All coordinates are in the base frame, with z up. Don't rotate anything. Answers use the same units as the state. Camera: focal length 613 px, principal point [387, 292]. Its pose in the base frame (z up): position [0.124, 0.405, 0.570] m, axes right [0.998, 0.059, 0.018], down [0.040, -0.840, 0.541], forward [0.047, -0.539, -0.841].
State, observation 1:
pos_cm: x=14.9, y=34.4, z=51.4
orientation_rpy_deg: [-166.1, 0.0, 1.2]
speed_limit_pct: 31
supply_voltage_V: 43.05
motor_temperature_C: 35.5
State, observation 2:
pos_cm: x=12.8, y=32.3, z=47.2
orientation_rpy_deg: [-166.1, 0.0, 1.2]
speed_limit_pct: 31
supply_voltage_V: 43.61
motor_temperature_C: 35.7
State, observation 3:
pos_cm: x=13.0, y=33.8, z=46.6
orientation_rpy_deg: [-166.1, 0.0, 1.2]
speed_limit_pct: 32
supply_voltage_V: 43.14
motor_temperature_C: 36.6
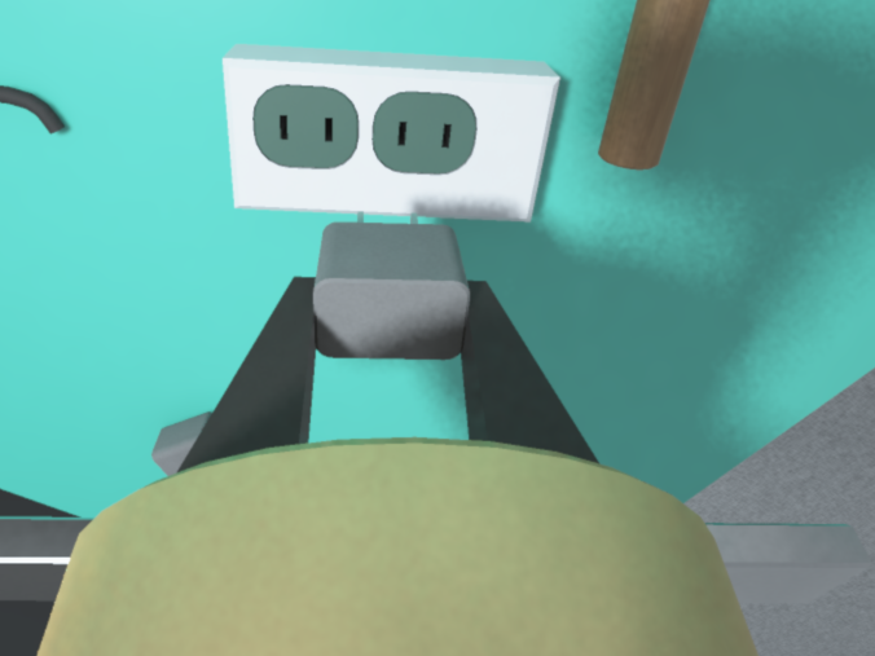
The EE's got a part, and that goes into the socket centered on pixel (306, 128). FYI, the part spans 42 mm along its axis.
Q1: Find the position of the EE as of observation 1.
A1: x=14.9, y=34.4, z=51.4

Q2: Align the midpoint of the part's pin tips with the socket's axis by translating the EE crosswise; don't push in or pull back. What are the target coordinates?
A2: x=10.7, y=34.8, z=46.6
